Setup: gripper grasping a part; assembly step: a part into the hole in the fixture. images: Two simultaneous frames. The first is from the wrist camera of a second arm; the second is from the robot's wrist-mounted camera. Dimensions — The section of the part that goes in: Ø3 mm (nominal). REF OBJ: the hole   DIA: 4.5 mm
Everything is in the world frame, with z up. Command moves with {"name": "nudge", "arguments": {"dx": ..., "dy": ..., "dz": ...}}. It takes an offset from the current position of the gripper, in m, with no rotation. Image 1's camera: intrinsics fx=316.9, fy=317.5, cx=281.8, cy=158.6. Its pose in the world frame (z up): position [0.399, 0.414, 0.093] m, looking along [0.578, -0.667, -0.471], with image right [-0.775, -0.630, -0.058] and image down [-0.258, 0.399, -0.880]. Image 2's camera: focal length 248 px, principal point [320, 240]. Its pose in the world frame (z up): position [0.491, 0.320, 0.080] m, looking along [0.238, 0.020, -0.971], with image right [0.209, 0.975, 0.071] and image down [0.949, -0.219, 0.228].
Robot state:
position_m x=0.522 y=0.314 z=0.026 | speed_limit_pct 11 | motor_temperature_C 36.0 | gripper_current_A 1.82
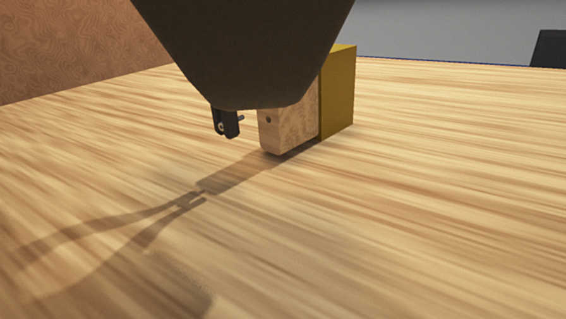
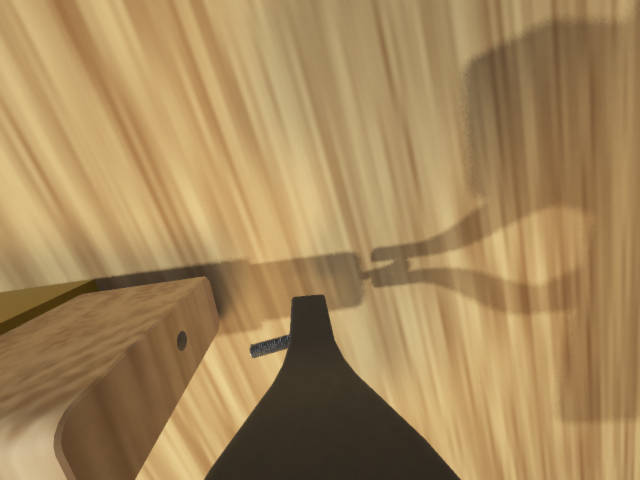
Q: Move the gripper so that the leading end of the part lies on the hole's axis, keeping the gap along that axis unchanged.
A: {"name": "nudge", "arguments": {"dx": -0.001, "dy": 0.000, "dz": -0.007}}

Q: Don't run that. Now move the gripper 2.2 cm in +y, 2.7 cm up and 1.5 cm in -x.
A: {"name": "nudge", "arguments": {"dx": -0.015, "dy": 0.022, "dz": 0.027}}
